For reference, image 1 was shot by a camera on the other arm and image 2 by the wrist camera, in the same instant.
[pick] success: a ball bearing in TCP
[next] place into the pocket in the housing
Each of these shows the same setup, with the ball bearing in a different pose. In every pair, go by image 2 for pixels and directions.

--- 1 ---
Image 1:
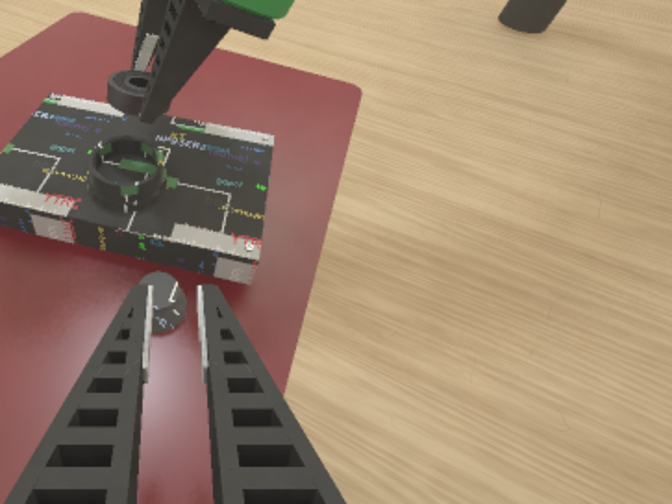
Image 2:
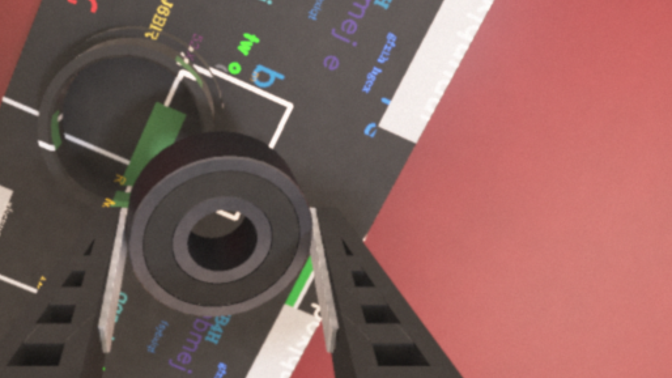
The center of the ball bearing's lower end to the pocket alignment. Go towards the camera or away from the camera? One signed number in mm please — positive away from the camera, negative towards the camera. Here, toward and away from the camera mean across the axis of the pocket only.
-4.1
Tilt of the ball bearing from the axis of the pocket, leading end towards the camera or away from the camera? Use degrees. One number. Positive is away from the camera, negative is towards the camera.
-6
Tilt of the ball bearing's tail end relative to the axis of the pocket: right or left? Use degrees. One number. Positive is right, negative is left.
10
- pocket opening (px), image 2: [126, 132]

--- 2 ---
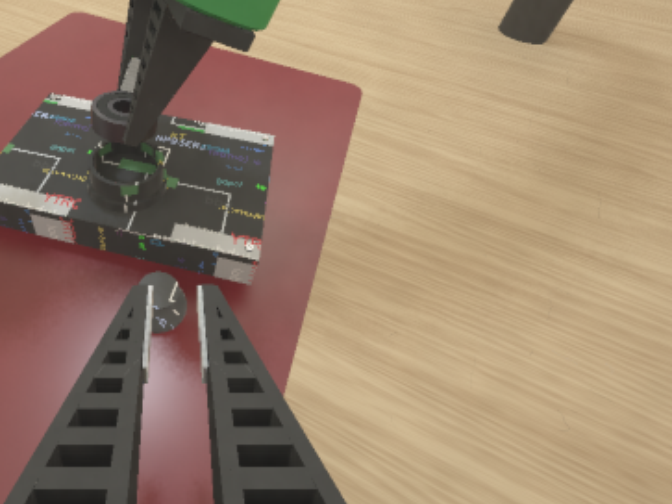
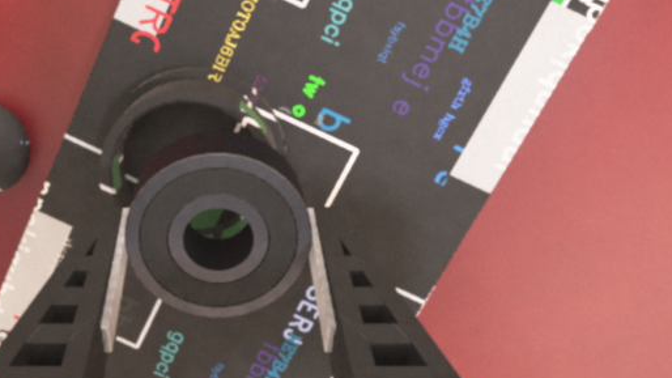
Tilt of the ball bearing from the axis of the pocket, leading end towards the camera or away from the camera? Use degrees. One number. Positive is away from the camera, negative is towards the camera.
-4
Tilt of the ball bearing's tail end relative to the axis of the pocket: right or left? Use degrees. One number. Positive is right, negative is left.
6
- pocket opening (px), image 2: [187, 178]

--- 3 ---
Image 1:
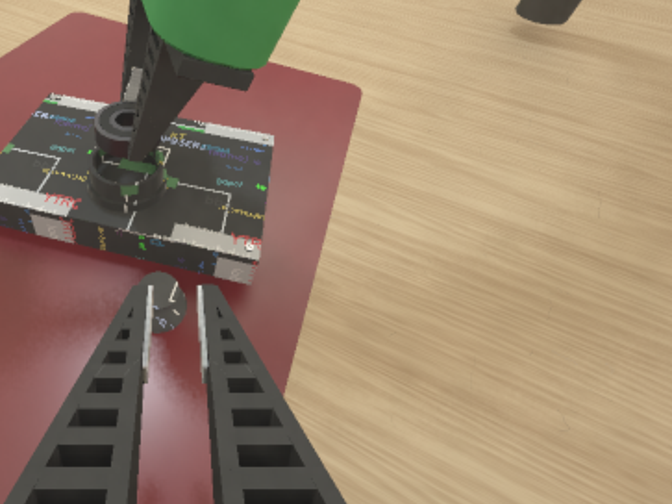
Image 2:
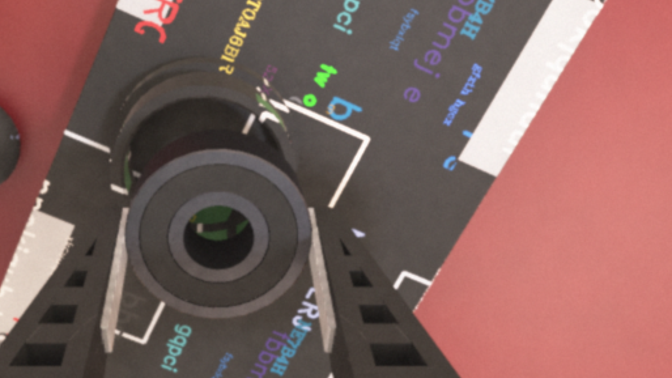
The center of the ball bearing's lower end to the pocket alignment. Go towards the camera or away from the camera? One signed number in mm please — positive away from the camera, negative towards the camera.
-1.8
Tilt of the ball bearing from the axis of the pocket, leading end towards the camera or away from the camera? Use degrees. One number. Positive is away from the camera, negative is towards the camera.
0
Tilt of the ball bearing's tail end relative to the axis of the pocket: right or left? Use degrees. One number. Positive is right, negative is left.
0
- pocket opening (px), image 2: [203, 175]
